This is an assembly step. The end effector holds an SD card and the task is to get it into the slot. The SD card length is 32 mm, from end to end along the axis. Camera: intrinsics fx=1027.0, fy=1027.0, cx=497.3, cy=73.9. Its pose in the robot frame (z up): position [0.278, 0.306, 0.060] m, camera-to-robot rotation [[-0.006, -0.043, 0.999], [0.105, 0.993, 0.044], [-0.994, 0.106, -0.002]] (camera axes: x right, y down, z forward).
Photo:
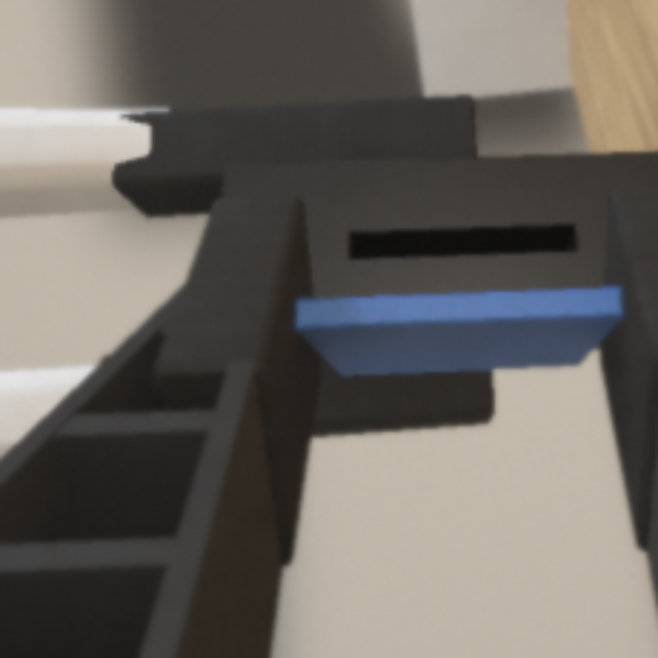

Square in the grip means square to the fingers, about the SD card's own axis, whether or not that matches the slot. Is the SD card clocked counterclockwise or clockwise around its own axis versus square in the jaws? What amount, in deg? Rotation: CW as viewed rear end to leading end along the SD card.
0 degrees

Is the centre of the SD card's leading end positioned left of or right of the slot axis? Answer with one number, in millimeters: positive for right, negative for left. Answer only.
-0.1

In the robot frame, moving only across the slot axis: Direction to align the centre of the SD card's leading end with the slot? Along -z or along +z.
-z
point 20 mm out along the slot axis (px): (463, 191)

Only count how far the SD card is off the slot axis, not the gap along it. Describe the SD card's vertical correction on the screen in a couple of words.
Move it up
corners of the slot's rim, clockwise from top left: (350, 233), (575, 225), (577, 250), (349, 258)
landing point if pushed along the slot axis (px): (461, 363)
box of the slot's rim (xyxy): [349, 225, 577, 258]
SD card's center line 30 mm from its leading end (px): (460, 312)
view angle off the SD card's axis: 7 degrees
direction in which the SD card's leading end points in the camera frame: [-0.03, 0.38, 0.92]
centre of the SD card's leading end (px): (461, 360)

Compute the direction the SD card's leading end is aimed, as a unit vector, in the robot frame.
[0.91, 0.41, 0.07]

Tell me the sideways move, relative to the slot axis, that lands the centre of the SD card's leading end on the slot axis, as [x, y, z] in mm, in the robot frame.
[5.4, -11.6, -1.4]

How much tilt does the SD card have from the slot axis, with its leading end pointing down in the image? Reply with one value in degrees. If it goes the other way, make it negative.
0

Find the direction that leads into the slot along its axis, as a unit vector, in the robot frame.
[0.91, 0.42, 0.07]
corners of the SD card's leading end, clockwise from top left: (343, 354), (577, 345), (578, 366), (342, 376)
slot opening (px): (463, 241)
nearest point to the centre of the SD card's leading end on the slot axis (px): (463, 236)
